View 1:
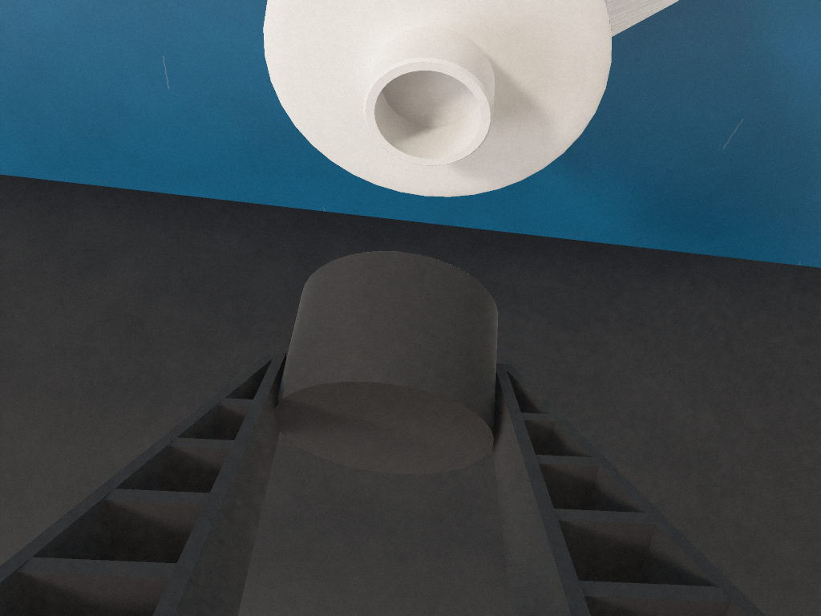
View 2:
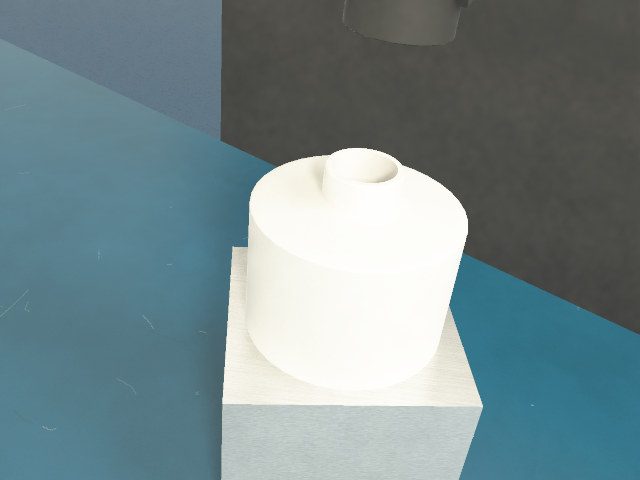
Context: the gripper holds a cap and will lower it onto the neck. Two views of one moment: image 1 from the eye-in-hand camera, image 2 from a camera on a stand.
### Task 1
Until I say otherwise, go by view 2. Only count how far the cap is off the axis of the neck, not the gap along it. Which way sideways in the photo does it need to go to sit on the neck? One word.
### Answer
left
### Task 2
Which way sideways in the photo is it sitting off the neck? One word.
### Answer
right
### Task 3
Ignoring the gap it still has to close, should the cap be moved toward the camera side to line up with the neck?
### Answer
Yes
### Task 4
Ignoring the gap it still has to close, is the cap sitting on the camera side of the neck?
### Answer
No
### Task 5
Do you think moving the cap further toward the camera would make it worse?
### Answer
No
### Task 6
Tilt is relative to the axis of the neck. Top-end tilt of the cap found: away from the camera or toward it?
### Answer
The top end is tilted 3° away from the camera.
